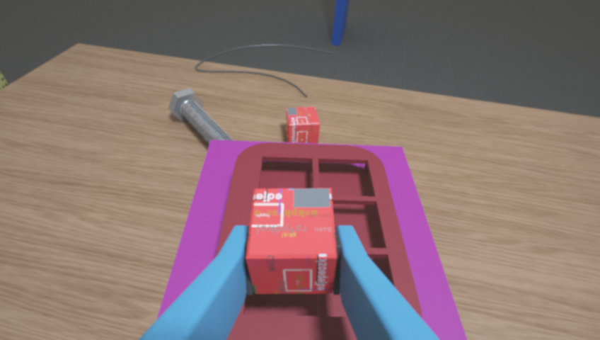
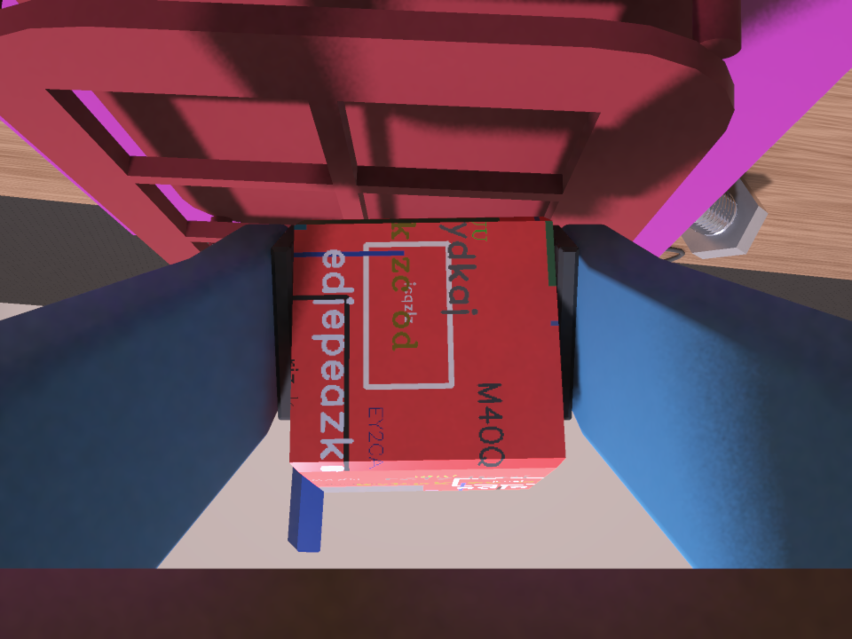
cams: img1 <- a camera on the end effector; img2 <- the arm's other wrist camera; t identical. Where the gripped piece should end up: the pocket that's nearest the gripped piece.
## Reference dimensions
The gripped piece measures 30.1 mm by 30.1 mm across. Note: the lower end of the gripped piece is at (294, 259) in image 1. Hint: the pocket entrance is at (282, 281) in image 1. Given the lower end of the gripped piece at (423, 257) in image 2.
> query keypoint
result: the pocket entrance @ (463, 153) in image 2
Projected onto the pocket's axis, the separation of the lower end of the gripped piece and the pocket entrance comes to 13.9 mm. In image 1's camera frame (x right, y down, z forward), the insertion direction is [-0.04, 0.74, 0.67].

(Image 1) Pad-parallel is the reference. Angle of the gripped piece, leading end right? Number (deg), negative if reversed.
1
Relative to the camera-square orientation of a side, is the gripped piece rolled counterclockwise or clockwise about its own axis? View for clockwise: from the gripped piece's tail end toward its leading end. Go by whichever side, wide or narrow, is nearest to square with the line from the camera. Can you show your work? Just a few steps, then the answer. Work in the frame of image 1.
Across its leading end, its midline runs from (260, 259) to (327, 259)
Square to the camera, that would run from (260, 261) to (327, 257)
So it's rolled about 4° clockwise
=> clockwise
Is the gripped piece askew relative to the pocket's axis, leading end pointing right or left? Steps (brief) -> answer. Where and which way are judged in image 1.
Leading end at (294, 259)
20 mm back along its center line: (292, 233)
If it were straight, that would be at (296, 229)
The difference has a component of 3.2 px left
At about 2.64 px/mm, that's 3.2 / 2.64 = 1.2 mm
Its tail end leans asin(1.2 / 20) = 3° that way, so its leading end points right
=> right
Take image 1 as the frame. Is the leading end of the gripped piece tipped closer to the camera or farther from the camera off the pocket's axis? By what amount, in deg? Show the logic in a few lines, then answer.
If it were straight, the gripped piece would be seen about 33° from end-on
It's seen about 29° from end-on
Its tail end leans 33 - 29 = 4° closer to the camera, so its leading end points farther from the camera
=> 4° farther
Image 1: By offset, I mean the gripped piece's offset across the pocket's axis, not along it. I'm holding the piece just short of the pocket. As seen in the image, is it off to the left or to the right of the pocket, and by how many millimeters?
To the right, 4.7 mm
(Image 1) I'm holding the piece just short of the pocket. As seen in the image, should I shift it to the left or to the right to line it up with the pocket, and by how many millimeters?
To the left, 4.7 mm
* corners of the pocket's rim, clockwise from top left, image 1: (250, 250), (316, 252), (318, 316), (243, 314)
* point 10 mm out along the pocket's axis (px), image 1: (282, 268)
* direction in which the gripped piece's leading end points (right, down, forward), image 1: [0.02, 0.68, 0.73]
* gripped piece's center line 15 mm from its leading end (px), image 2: (425, 367)
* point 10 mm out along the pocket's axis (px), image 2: (460, 226)
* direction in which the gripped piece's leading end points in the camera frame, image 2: [-0.02, -0.97, 0.26]
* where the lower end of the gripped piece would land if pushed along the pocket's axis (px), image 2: (428, 157)
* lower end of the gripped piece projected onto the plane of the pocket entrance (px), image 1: (293, 277)
